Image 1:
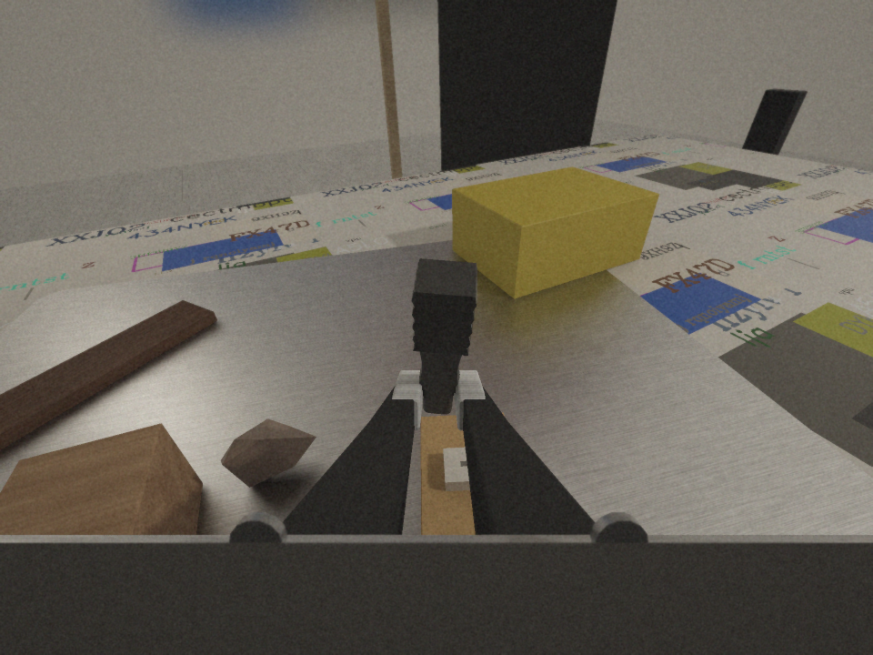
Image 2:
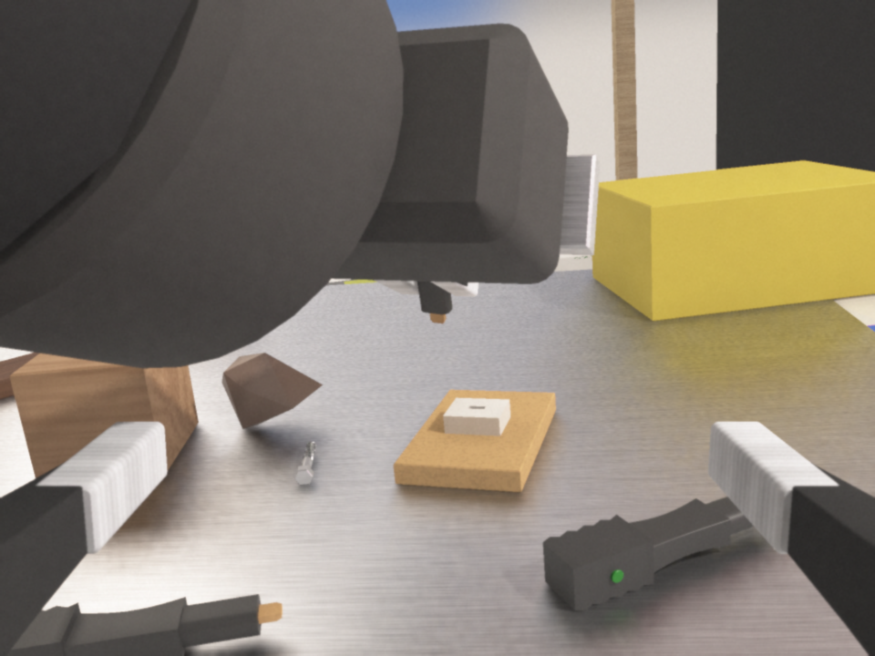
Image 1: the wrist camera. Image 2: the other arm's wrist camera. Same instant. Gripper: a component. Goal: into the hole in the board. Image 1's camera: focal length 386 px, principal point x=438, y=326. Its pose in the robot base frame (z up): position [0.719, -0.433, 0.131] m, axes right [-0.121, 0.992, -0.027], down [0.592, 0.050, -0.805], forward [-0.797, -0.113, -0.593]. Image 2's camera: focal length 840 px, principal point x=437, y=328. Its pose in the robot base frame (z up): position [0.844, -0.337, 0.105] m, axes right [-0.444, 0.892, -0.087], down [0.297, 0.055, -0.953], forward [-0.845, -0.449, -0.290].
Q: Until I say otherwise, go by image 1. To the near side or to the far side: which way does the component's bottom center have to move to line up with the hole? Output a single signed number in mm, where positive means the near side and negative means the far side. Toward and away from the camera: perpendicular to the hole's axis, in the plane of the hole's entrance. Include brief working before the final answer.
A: Image 1: bottom at x=437, y=412, hole at x=467, y=463
Image 2: bottom at x=438, y=322, hole at x=476, y=407
Let g be the gap along the axis, d the offset away from image 1's camera, and s the offset to the right in image 1
s ≈ -10.1 mm
In image 1 it looks 14.9 mm out along the axis: 0.56 g + 0.83 d + 0.05 s = 14.9
In image 2 it looks 25.5 mm out along the axis: 0.92 g + 0.36 d - 0.13 s = 25.5
Solving: g = 25.9 mm, d = 1.1 mm
So: 1.1
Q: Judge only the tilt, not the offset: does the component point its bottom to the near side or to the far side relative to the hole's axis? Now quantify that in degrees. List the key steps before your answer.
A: If it were straight, the component would be seen about 41° from end-on
It's seen about 26° from end-on
Its top leans 41 - 26 = 15° to the near side, so its bottom points to the far side
So: Far side, 15°
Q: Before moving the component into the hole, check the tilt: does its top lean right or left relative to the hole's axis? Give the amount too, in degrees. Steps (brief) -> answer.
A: Bottom at x=437, y=412
50 mm back along its center line: x=444, y=309
If it were straight, that would be at x=431, y=274
The difference has a component of 14.2 px right
At about 4.32 px/mm, that's 14.2 / 4.32 = 3.3 mm
Its top leans asin(3.3 / 50) = 4° that way, so its bottom points left
So: Right, 4°
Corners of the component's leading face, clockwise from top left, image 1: x=432, y=410, x=442, y=411, x=442, y=414, x=431, y=413
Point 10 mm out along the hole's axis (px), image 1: x=467, y=446
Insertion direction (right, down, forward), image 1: [0.03, 0.80, 0.59]
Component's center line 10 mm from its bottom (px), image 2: x=434, y=292
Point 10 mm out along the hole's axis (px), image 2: x=474, y=375
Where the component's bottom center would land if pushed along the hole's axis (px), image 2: x=446, y=403
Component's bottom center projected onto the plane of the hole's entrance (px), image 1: x=439, y=460
